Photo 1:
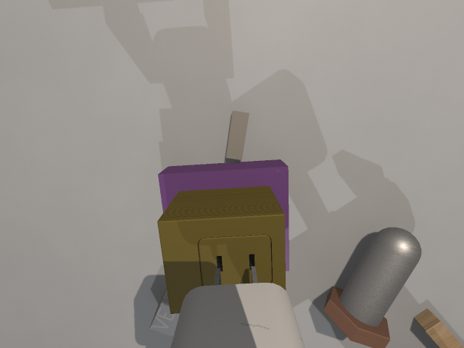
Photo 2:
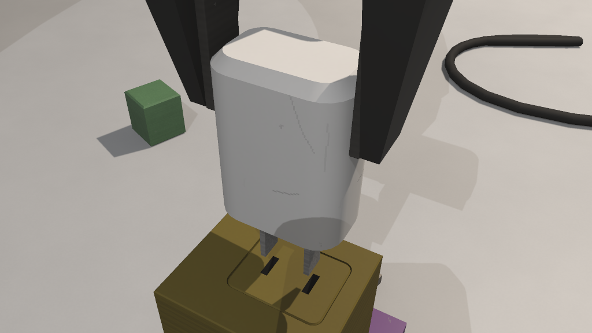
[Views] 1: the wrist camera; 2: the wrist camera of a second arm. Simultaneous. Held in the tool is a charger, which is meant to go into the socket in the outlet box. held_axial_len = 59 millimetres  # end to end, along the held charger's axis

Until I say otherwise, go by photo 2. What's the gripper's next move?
It's lined up and straight, so guide it straight in.
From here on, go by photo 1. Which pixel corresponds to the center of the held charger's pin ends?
(236, 274)
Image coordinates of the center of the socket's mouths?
(235, 262)
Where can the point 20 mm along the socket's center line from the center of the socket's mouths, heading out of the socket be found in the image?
(236, 300)
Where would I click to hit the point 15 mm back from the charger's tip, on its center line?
(236, 305)
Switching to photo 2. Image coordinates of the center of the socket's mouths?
(290, 274)
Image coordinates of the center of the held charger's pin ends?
(290, 258)
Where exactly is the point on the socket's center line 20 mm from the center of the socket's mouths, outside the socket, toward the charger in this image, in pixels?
(290, 222)
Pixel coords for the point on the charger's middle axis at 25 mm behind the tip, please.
(291, 186)
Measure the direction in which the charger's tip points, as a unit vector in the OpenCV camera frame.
[-0.02, 0.78, 0.63]
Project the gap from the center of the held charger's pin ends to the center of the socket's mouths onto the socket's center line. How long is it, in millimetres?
6.9 mm
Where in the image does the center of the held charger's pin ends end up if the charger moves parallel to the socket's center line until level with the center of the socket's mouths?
(289, 274)
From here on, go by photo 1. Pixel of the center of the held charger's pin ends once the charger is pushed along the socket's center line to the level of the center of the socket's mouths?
(235, 263)
